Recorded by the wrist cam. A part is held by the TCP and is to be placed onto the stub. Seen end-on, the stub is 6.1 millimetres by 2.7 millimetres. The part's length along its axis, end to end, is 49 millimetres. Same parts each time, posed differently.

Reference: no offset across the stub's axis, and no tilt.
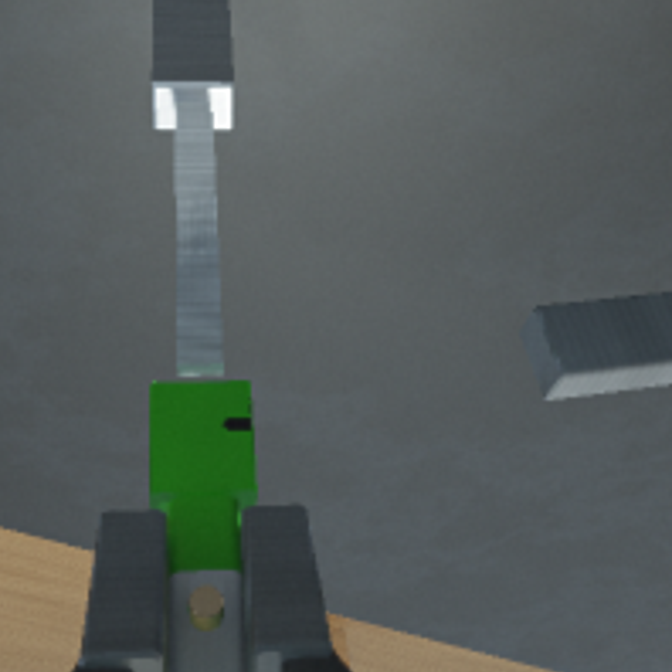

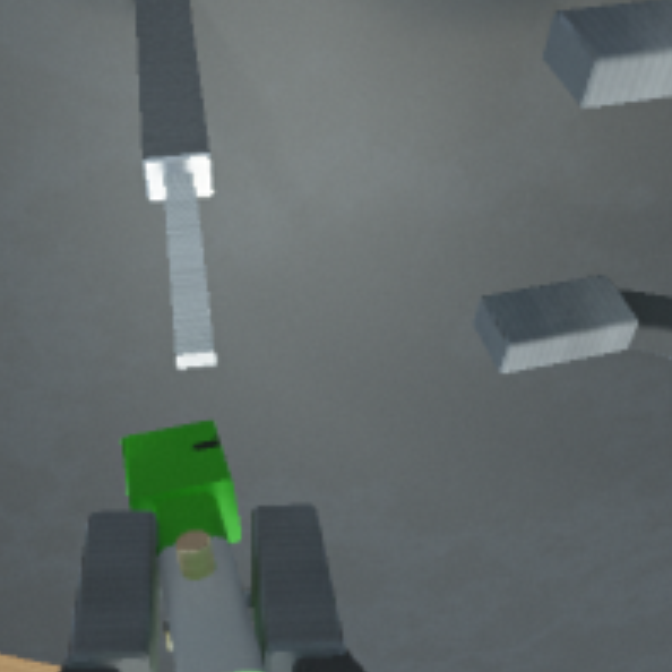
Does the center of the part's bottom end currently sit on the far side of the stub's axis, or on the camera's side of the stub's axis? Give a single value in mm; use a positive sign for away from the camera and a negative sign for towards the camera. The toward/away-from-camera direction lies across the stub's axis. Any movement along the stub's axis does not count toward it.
-5
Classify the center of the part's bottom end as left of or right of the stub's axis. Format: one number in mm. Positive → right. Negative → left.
-5
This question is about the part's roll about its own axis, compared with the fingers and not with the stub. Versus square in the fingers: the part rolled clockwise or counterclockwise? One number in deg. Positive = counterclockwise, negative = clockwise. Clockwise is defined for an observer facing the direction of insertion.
7
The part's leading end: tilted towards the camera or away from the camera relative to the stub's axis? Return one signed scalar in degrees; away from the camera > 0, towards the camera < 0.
18
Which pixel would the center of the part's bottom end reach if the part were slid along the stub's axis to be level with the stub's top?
[165, 338]
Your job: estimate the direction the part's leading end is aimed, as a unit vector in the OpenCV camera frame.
[-0.22, -0.44, 0.87]

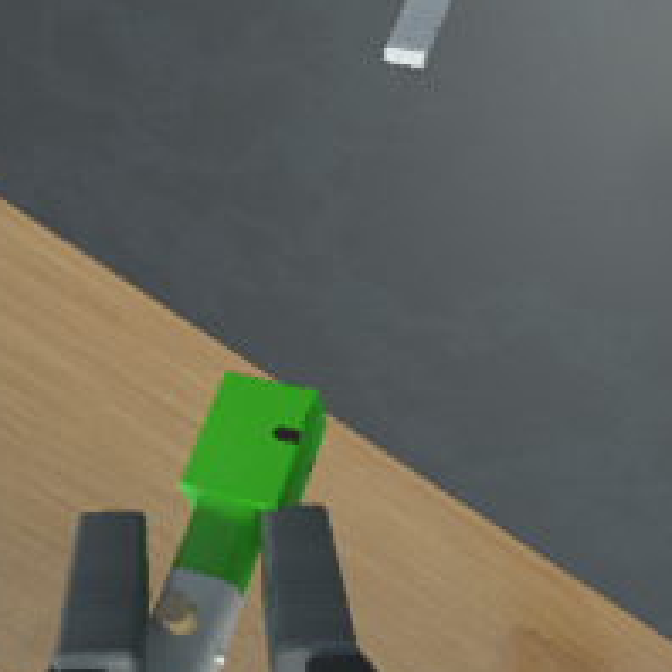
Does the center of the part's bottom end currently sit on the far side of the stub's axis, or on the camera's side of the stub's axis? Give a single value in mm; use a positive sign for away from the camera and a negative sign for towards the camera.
6
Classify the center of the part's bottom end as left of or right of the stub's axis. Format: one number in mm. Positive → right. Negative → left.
2
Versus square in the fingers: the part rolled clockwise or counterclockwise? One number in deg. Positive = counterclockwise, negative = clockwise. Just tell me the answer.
13
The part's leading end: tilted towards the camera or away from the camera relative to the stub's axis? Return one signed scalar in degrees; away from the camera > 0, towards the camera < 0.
-6
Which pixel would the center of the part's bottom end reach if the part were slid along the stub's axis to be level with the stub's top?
[405, 93]
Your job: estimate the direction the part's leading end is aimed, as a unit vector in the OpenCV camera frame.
[0.31, -0.84, 0.44]

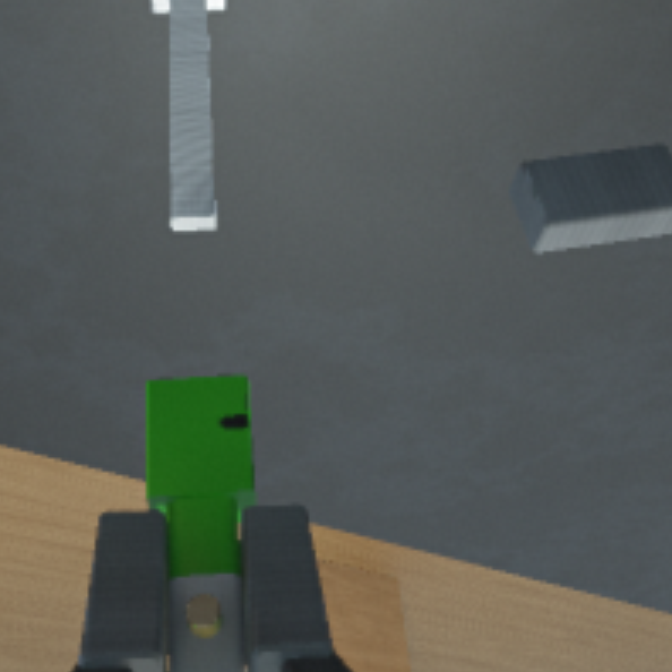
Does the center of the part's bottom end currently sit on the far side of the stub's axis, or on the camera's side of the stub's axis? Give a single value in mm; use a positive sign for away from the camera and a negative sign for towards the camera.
3
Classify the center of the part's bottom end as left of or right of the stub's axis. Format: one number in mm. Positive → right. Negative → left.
0
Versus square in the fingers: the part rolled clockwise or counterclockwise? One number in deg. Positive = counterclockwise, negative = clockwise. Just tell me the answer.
3
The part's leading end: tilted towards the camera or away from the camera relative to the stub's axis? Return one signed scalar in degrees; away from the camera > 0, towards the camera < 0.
-2
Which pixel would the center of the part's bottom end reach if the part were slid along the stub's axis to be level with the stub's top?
[195, 238]
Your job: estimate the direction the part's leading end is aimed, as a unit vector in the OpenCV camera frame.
[-0.08, -0.86, 0.50]

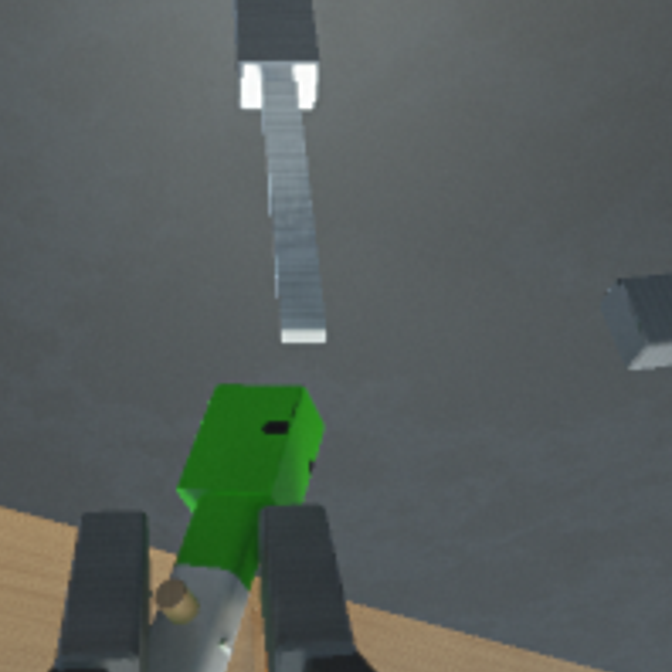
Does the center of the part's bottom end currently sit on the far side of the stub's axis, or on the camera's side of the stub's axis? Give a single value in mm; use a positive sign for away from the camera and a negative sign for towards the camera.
0
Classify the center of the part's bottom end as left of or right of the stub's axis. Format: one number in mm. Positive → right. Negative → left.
-5
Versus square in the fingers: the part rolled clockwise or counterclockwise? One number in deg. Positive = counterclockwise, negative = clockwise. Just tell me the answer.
23
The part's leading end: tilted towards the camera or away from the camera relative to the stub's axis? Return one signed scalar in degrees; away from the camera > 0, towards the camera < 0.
2
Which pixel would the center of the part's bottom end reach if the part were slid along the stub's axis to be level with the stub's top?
[266, 338]
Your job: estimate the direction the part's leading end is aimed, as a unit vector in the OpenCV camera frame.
[0.26, -0.79, 0.56]

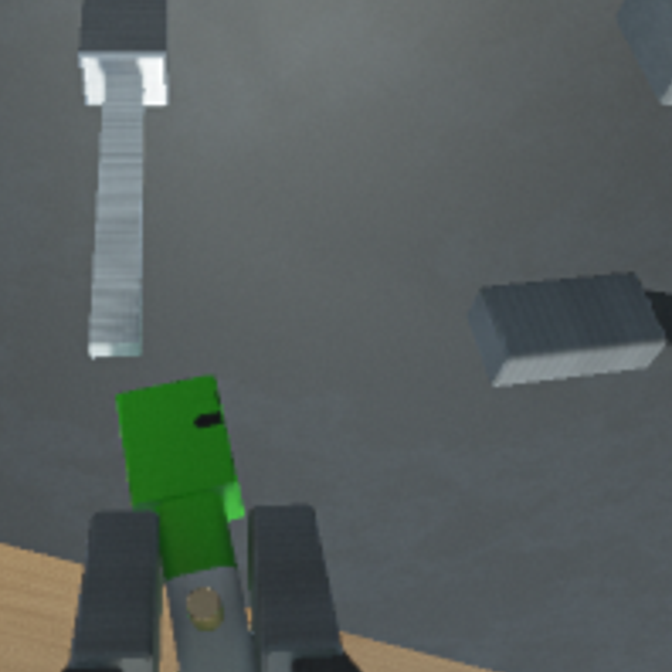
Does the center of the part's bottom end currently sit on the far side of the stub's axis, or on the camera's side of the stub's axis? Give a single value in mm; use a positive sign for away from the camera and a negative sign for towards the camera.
7
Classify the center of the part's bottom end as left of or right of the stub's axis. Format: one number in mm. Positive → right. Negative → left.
7
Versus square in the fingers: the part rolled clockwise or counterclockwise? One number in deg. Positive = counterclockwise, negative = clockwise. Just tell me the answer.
6
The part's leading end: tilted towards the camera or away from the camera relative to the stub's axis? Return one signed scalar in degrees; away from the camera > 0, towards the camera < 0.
-1
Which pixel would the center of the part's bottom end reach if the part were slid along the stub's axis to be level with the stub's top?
[170, 385]
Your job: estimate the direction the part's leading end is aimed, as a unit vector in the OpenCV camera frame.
[-0.22, -0.81, 0.54]

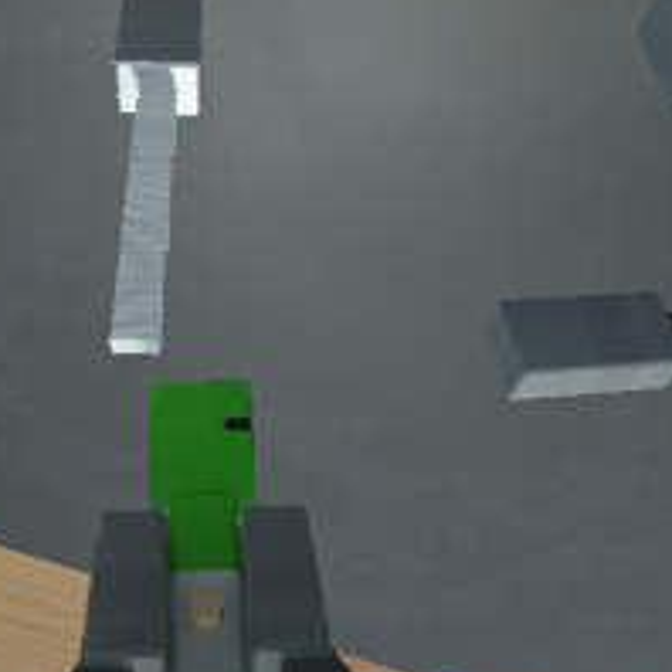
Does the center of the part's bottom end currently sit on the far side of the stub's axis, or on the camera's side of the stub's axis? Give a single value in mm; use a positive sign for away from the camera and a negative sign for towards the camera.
6
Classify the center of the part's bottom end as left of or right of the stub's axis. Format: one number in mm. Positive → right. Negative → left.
9
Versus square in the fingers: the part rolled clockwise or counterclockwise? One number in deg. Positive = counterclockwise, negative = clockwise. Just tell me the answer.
0
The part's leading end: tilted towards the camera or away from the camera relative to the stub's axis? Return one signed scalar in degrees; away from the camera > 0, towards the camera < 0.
-2
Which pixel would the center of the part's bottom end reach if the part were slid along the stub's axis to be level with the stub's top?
[201, 380]
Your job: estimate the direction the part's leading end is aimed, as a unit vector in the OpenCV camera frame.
[-0.08, -0.82, 0.56]
